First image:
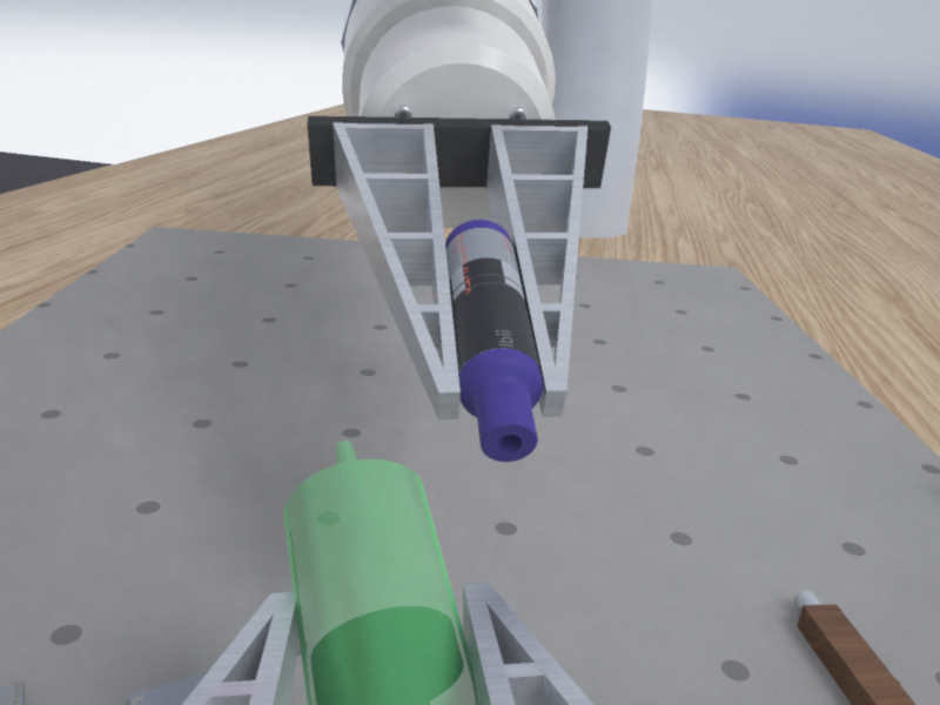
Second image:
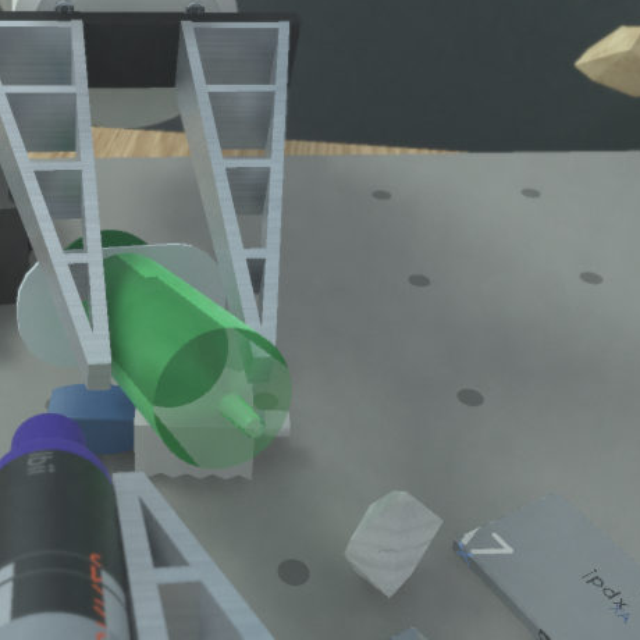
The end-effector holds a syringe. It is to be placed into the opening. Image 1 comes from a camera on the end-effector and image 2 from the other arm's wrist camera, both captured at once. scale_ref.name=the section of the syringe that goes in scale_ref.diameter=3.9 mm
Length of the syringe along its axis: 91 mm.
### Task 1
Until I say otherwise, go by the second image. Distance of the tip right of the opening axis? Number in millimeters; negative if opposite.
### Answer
30
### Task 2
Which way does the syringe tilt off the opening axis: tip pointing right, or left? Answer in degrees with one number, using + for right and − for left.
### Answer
11
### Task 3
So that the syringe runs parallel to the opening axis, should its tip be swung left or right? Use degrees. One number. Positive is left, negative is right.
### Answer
11
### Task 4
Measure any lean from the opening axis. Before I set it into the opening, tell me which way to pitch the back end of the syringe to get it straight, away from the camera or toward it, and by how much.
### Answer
Toward the camera by 2°
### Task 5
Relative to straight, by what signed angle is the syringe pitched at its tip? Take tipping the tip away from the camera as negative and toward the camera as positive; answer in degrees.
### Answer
+2°
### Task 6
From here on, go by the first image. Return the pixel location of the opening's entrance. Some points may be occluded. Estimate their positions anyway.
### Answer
(509, 443)
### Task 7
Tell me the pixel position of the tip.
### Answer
(343, 446)
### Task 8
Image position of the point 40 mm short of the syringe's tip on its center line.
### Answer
(385, 653)
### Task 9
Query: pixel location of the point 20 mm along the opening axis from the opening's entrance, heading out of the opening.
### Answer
(523, 531)
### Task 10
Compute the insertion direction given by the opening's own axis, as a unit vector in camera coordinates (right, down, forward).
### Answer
[-0.08, -0.64, 0.76]
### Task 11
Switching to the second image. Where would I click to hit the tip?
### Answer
(255, 428)
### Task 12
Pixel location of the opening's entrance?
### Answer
(48, 446)
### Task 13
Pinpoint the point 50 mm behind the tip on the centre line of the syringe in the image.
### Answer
(157, 335)
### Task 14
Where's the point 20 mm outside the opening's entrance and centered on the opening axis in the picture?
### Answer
(48, 389)
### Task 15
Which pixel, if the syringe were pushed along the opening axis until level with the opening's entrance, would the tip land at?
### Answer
(256, 430)
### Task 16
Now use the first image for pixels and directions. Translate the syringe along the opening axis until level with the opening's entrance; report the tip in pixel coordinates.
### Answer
(343, 443)
